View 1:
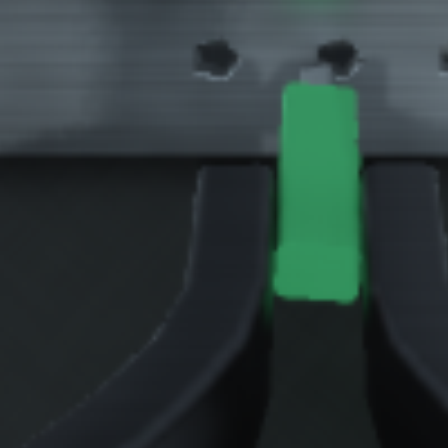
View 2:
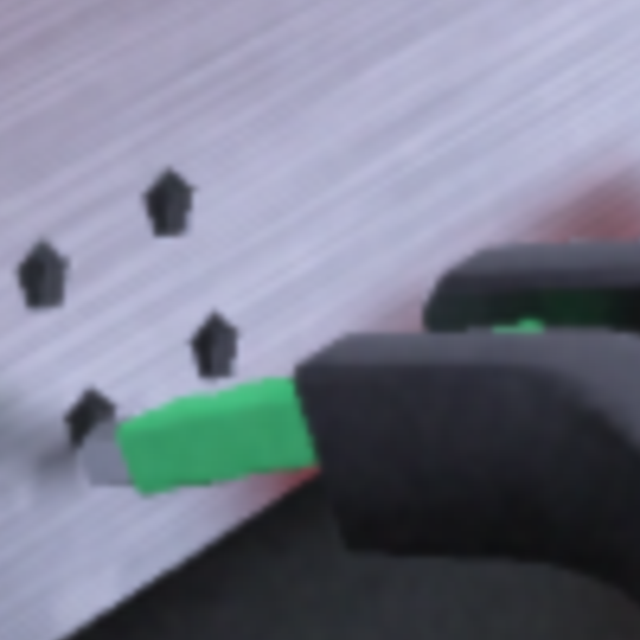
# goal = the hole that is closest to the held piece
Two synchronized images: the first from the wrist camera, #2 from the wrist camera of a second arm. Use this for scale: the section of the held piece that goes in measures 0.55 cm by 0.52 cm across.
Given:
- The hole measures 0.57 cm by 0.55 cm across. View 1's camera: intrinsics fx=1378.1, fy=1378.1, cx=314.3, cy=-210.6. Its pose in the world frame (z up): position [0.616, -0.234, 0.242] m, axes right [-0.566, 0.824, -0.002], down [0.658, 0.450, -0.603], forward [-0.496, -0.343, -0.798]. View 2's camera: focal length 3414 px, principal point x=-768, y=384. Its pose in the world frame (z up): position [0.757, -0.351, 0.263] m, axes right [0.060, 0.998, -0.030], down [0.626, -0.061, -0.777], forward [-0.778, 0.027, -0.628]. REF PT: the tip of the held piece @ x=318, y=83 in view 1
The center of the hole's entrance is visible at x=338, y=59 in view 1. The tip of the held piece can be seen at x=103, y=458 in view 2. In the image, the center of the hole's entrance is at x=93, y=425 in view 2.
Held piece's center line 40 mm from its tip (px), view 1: x=317, y=258
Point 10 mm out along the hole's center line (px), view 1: x=339, y=106
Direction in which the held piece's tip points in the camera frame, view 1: [0.01, -0.20, 0.98]
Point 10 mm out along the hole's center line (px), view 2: x=186, y=426
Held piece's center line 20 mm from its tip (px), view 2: x=283, y=422
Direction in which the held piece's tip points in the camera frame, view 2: [-0.44, 0.15, 0.89]
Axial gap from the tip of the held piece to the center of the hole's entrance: 2.6 mm
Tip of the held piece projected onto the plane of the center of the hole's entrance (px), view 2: x=79, y=458
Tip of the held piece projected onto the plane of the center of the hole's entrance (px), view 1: x=318, y=72

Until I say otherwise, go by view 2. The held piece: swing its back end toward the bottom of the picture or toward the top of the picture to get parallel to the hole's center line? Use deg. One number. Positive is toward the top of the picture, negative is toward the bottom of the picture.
-9

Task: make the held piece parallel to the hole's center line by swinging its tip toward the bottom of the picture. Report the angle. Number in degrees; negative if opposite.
-9

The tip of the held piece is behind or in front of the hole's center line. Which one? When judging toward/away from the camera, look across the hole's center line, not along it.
In front

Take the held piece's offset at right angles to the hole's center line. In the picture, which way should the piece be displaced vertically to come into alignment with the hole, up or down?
Up

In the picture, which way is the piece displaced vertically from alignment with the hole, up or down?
Down

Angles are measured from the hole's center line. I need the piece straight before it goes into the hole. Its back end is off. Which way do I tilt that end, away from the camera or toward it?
Away from the camera.
